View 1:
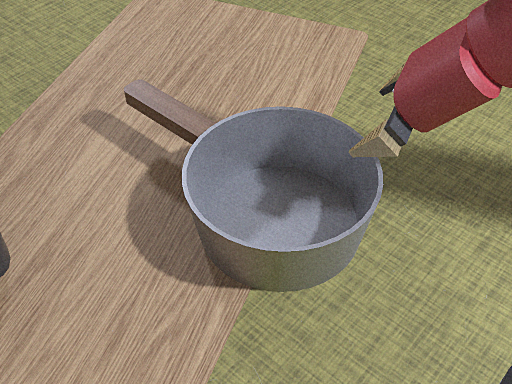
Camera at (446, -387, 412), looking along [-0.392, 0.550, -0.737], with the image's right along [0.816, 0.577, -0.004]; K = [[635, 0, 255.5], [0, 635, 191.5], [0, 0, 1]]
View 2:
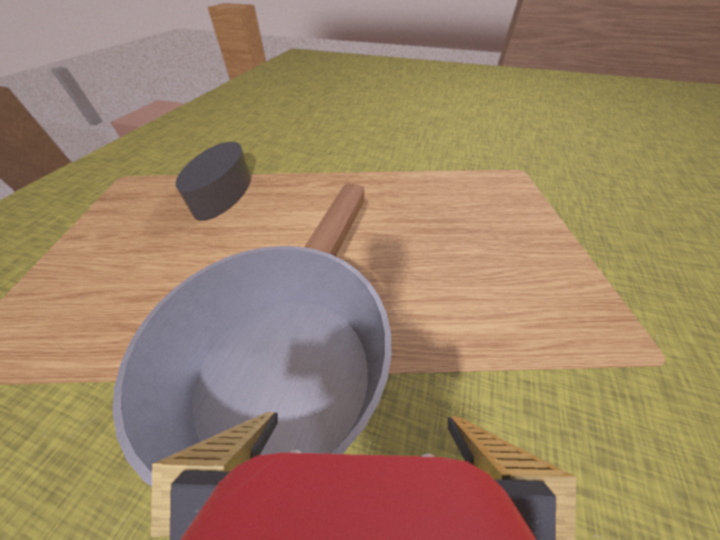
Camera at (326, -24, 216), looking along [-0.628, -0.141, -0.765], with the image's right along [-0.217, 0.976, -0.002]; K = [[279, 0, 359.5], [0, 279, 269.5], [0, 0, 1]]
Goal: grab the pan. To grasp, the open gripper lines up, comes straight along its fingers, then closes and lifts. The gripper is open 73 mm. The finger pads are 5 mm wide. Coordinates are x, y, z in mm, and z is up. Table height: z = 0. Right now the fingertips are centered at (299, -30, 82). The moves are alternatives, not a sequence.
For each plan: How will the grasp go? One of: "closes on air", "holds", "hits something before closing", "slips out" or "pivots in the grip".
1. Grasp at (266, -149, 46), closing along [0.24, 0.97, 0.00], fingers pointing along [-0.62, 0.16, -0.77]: pivots in the grip
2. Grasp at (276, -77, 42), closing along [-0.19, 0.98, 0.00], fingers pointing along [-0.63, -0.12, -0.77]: hits something before closing
